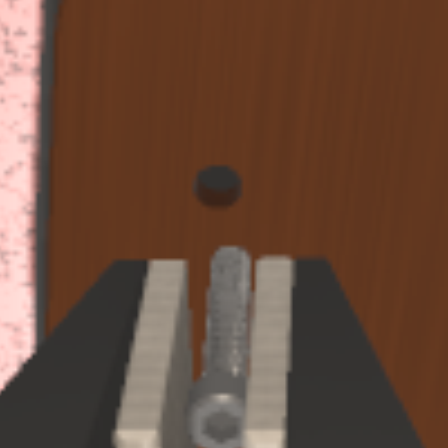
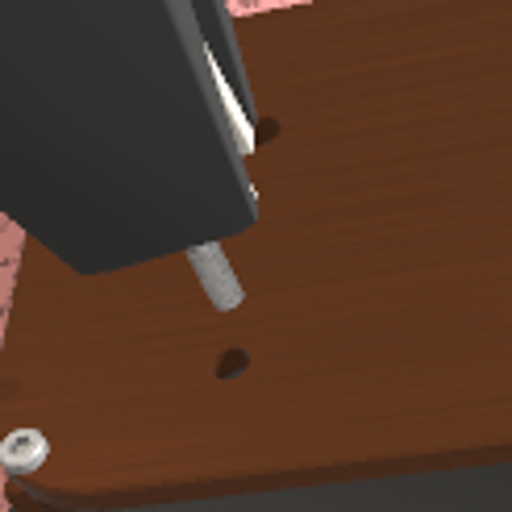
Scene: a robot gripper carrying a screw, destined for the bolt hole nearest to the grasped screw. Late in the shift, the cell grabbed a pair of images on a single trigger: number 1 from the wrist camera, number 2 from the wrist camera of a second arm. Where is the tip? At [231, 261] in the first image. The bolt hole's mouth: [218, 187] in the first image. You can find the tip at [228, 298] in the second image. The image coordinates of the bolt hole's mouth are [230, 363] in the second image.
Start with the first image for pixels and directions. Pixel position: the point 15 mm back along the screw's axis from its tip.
[224, 376]
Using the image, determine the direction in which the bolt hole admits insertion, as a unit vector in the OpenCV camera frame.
[-0.03, -0.41, 0.91]
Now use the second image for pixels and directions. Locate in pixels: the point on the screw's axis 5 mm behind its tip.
[210, 263]
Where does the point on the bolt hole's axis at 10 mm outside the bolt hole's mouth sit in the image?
[193, 295]
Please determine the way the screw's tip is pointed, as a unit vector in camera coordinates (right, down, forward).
[0.35, 0.54, 0.76]
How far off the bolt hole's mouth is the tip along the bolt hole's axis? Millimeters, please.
7.3 mm
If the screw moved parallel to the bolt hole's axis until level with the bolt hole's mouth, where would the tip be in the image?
[254, 348]
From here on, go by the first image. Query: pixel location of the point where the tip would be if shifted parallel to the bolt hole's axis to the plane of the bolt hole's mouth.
[234, 214]
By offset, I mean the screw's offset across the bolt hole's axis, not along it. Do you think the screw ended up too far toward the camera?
No
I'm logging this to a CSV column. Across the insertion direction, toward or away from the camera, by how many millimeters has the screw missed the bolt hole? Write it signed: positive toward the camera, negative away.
-2.3
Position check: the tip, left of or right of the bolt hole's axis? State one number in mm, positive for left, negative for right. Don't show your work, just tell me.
-1.4
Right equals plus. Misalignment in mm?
1.4 mm
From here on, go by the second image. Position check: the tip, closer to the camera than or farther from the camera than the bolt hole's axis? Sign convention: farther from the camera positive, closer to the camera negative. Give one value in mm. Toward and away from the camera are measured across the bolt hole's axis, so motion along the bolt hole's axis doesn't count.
+0.3
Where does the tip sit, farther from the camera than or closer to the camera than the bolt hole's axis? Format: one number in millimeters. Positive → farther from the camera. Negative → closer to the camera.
+0.3
